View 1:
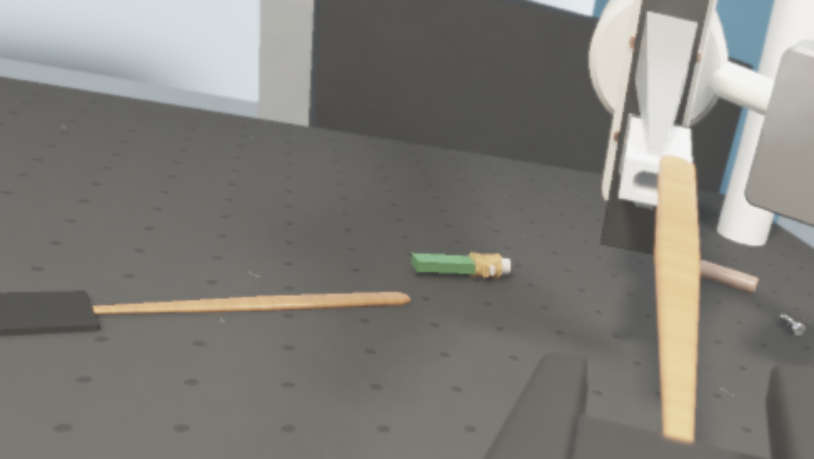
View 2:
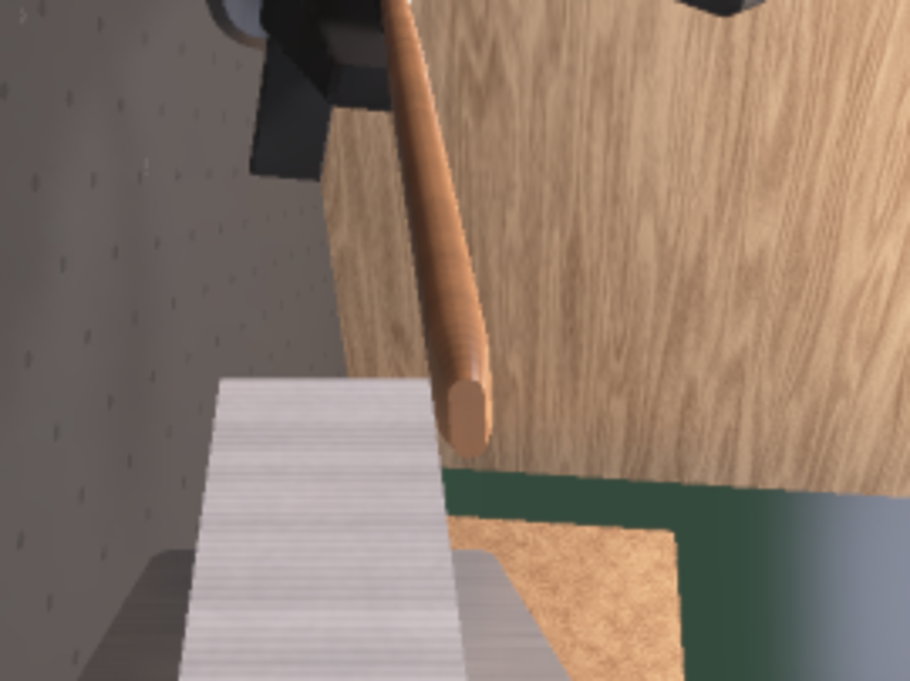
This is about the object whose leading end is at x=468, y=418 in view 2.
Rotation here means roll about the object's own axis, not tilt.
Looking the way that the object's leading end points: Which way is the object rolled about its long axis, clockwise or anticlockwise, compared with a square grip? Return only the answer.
Clockwise
